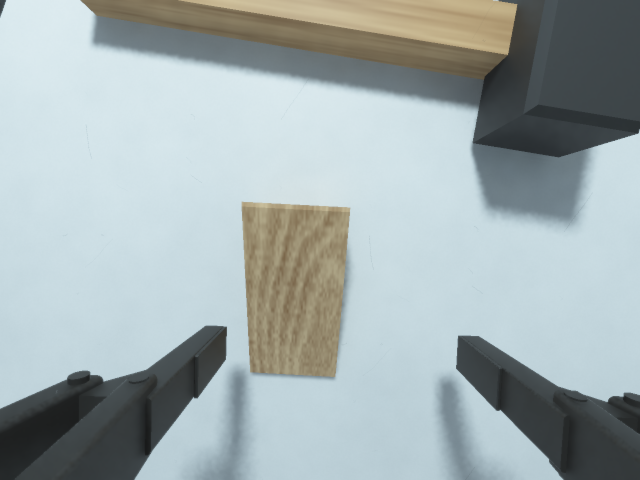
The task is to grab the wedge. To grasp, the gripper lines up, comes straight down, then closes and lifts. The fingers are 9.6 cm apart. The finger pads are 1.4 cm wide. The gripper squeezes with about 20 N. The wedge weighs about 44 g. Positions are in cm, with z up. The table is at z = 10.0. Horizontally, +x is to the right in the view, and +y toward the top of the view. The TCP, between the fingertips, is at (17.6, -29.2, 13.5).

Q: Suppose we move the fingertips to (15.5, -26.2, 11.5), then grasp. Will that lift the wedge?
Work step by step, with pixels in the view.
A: Open fingertips: (194, 264) and (393, 271)
Their height above the table: 1.5 cm
Way in: clear.
The fingers overlap it by 1.2 cm from their tips.
Width at the pads: 4.4 cm
Once gripped, the pads press on it head-on.
Weight: about 44 g
Center of mass: (296, 272), 0.3 cm horizontally from the middle of where it's gripped
The pads can hold that.
Answer: Yes

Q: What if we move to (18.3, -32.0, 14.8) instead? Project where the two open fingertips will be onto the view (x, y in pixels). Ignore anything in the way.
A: (235, 427) and (490, 437)
